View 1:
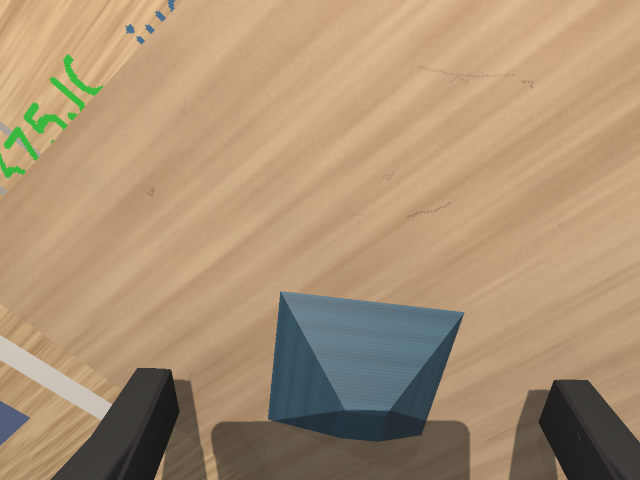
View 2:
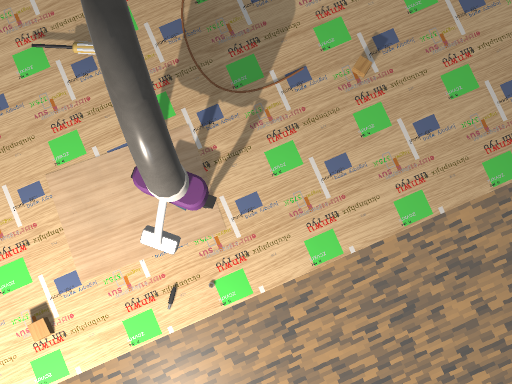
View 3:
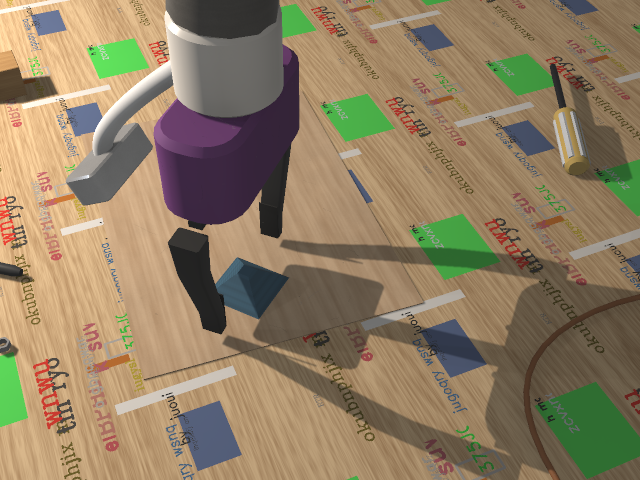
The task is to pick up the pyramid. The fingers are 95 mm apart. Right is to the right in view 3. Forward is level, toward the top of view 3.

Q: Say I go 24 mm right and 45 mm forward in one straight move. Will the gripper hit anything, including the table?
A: Yes
